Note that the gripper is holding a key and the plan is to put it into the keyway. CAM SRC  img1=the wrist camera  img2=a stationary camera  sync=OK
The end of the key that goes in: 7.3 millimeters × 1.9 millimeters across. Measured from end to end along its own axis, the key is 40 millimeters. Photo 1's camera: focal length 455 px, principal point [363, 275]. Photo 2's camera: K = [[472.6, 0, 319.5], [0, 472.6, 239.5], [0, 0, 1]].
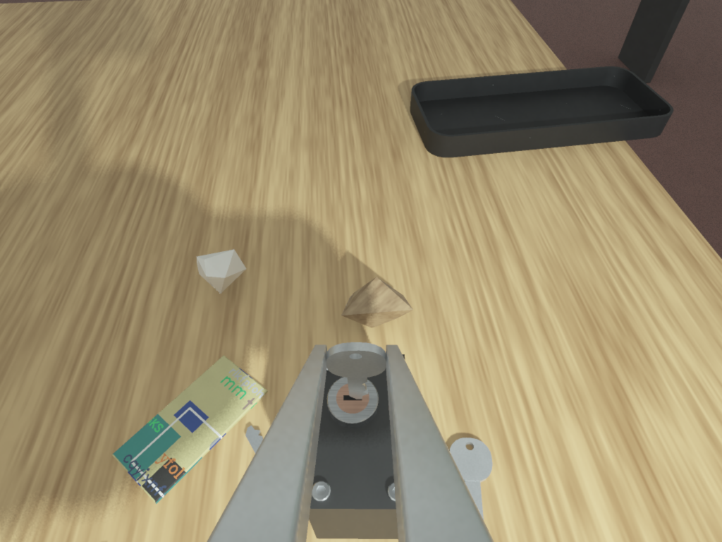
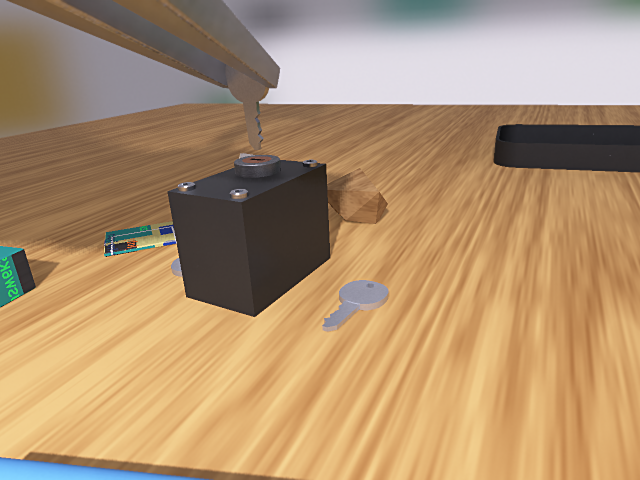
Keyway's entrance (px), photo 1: [352, 397]
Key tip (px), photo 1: [359, 396]
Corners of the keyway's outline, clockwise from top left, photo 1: [343, 395], [362, 395], [362, 400], [343, 400]
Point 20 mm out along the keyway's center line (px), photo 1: [351, 373]
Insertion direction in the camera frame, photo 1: [0.01, 0.65, 0.76]
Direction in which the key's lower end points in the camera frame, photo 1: [0.02, 0.61, 0.79]
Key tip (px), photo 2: [258, 149]
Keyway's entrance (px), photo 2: [256, 159]
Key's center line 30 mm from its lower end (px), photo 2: [247, 78]
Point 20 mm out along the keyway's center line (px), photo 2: [252, 114]
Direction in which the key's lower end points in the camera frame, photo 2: [0.09, 0.90, 0.42]
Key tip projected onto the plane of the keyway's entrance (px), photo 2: [259, 161]
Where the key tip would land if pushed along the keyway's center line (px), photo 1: [359, 402]
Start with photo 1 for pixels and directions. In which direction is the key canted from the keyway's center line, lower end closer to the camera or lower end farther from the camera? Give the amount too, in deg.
Farther, 3°
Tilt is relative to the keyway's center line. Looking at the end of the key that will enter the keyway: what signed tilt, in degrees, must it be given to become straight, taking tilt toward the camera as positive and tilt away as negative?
3°
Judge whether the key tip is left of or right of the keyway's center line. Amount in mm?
Right, 2.6 mm
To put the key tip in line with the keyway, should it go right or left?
Left
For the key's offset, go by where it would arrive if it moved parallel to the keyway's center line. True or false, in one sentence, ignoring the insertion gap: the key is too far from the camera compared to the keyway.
False, it is not too far from the camera.
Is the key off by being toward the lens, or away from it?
Toward the lens, 2.1 mm.
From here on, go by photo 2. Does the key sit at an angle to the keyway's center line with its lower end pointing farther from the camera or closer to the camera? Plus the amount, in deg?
Farther, 2°
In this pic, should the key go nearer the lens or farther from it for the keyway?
Farther
